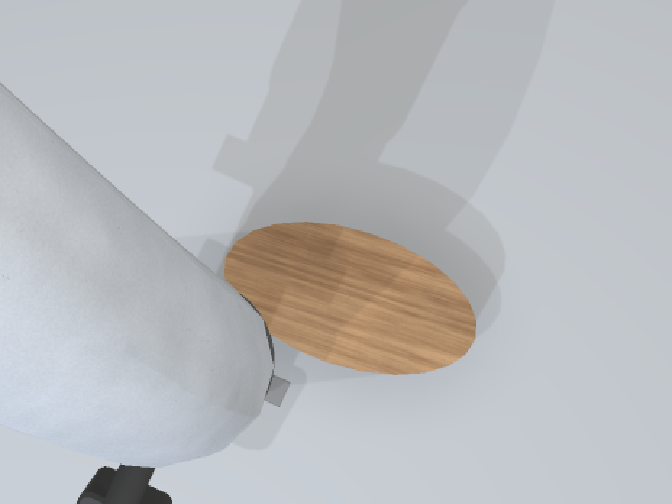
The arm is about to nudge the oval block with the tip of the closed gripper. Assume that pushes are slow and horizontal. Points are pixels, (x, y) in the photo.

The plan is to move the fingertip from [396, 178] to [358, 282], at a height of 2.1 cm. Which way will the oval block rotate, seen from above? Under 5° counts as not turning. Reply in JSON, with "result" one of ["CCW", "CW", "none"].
{"result": "none"}
